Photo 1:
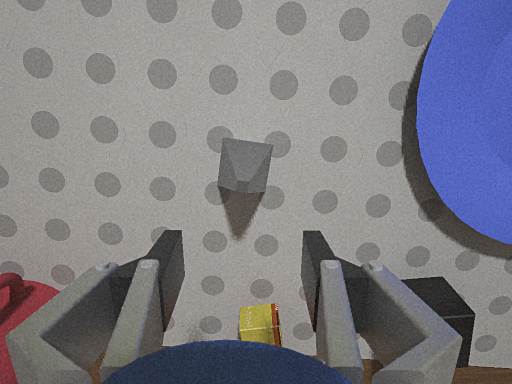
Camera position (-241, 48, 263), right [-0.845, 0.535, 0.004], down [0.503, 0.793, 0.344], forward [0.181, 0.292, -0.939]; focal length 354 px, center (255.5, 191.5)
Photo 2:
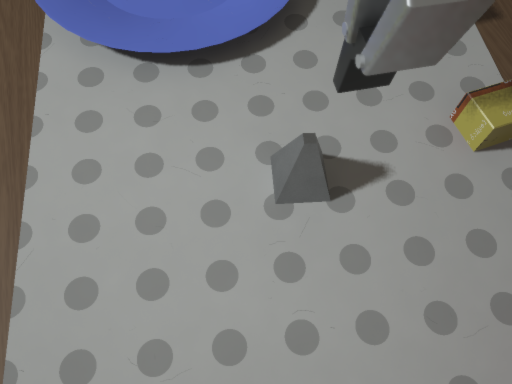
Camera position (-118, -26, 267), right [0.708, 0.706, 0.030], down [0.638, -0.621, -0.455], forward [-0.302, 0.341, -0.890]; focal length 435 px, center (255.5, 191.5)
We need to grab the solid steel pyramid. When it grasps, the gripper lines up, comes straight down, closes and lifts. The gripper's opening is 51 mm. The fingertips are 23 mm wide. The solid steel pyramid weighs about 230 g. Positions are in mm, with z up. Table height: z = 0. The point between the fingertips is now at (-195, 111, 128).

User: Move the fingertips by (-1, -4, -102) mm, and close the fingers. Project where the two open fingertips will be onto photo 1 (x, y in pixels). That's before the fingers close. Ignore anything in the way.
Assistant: (209, 174) and (282, 175)

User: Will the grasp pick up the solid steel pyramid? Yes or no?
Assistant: Yes

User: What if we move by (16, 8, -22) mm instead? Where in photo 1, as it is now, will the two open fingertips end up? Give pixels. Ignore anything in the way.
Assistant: (176, 258) and (277, 258)

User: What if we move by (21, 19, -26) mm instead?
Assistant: (181, 274) and (278, 275)

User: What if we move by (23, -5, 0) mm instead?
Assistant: (134, 269) and (250, 269)
